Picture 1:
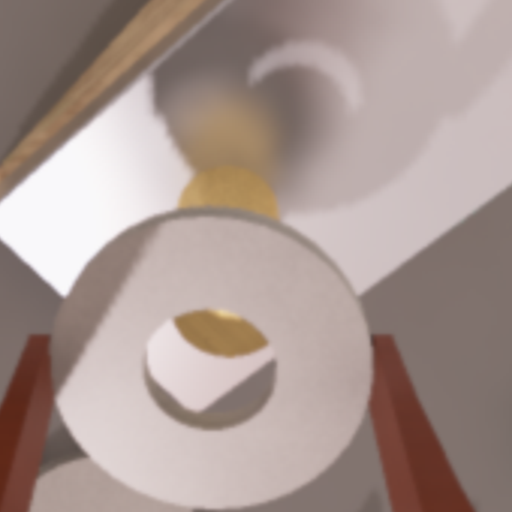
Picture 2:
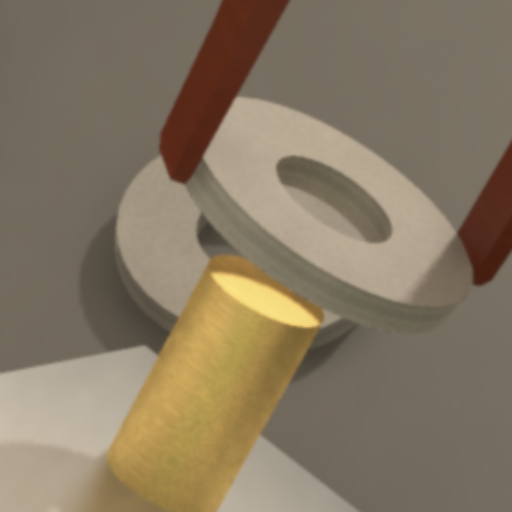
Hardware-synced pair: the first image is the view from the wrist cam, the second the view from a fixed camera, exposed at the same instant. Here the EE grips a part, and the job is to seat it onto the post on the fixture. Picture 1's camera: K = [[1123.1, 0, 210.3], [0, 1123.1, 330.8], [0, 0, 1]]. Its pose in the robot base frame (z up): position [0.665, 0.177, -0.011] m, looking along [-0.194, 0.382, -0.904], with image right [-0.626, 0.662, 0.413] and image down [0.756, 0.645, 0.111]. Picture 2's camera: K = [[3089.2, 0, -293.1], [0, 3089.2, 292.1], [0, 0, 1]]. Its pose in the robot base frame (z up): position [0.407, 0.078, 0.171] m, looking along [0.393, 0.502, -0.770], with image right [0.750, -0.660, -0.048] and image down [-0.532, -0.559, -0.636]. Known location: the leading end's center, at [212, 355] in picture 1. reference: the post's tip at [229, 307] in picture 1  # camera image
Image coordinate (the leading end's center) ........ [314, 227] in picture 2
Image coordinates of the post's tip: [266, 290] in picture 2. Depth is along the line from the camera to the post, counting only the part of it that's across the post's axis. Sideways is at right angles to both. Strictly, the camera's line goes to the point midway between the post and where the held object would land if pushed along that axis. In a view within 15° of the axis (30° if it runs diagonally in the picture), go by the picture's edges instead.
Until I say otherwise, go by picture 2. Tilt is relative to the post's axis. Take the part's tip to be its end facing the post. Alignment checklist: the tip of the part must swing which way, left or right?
right
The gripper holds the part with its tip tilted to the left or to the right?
The tip is tilted to the left.
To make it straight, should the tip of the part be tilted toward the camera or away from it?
The tip should be tilted 4° toward the camera.
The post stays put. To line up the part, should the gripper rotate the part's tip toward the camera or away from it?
Rotate the tip 4° toward the camera.
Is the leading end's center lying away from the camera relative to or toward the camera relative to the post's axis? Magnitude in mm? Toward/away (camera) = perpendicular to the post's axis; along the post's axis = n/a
away, 2.8 mm
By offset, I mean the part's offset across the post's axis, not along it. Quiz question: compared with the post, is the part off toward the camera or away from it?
Away from it
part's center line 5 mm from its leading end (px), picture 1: [209, 371]
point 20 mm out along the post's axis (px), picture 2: [333, 167]
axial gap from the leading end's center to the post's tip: 10.3 mm
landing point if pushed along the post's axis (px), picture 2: [279, 289]
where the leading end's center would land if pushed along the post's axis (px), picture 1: [211, 318]
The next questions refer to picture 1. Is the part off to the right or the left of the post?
It's off to the left.
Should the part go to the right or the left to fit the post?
It should go to the right.
